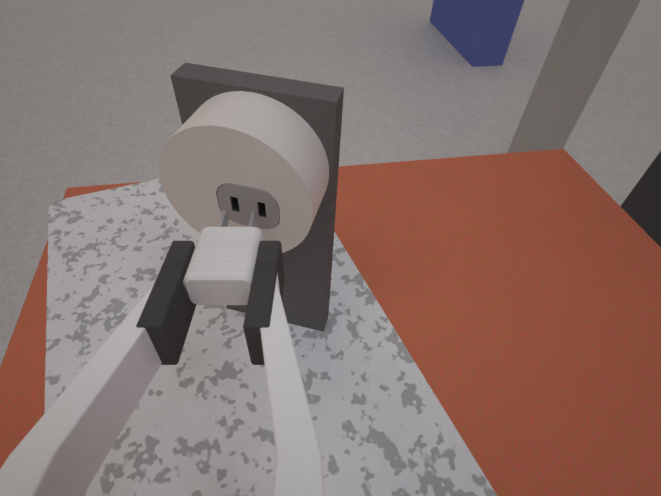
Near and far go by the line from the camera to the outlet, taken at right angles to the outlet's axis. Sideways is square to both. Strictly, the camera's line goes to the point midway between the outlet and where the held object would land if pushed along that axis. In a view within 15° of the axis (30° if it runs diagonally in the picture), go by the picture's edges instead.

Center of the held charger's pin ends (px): [240, 215]
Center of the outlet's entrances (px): [248, 207]
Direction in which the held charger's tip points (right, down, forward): [0.00, -0.66, 0.75]
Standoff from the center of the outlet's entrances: 4 mm
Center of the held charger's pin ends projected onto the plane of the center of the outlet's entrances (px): [243, 210]

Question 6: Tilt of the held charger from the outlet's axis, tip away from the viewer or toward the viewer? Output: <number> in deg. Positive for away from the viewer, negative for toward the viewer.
11

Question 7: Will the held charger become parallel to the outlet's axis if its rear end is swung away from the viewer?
Yes

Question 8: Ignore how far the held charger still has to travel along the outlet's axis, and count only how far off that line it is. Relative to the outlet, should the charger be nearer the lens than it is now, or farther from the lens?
Nearer

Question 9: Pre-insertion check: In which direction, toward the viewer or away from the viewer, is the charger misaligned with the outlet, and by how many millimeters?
Away from the viewer, 3 mm

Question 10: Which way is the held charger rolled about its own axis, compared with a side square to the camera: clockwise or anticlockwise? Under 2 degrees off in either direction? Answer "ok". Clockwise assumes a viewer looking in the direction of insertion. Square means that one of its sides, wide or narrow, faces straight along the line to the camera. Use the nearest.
Anticlockwise

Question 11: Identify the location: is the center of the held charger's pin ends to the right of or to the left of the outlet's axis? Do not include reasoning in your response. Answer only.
Left
